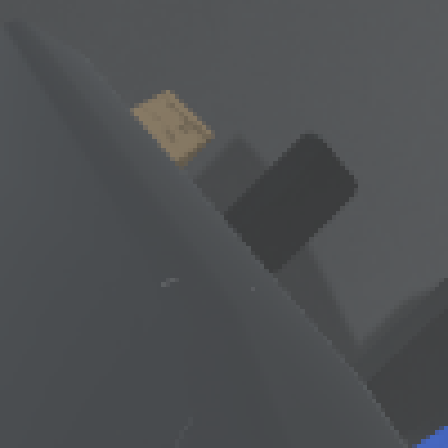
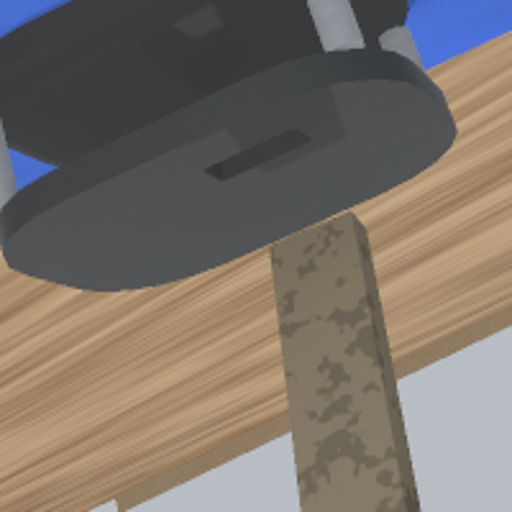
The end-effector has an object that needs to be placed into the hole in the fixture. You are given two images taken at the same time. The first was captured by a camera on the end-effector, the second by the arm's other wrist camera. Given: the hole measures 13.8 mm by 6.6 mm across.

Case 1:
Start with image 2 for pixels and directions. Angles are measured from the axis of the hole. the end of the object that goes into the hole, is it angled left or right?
right

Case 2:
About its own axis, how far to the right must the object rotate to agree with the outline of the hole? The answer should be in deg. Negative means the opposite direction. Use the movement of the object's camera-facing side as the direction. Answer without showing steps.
0.0

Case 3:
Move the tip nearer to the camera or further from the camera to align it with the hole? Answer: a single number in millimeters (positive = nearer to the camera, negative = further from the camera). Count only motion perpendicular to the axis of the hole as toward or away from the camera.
+4.3

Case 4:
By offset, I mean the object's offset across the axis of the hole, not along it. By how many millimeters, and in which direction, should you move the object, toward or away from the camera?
4.3 mm toward the camera

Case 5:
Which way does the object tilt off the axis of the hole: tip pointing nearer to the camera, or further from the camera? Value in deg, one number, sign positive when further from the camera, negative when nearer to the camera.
+23.2

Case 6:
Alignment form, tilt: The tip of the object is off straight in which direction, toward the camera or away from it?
The tip is off straight by 23.2° away from the camera.

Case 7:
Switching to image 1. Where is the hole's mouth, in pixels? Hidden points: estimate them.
[275, 217]

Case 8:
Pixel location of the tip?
[137, 167]

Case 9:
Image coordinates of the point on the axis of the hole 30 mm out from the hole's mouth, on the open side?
[68, 156]

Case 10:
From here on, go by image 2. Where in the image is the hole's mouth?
[257, 155]

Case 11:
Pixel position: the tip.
[317, 237]

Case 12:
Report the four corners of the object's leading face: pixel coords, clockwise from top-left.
[268, 245], [351, 209], [367, 229], [285, 264]

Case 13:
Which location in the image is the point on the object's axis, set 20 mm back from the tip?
[337, 364]

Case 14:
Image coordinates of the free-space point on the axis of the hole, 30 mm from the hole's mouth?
[328, 373]

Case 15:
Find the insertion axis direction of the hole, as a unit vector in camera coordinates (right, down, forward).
[-0.32, -0.87, 0.37]

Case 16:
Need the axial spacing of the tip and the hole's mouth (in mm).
11.9

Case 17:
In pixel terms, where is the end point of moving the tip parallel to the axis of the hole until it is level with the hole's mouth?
[290, 156]

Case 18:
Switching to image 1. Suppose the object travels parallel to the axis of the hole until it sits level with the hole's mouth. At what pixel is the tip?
[213, 191]

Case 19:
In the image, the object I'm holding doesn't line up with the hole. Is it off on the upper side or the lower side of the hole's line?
upper

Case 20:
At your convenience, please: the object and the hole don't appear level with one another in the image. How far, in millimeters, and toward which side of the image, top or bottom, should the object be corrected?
Toward the bottom, 0.6 mm
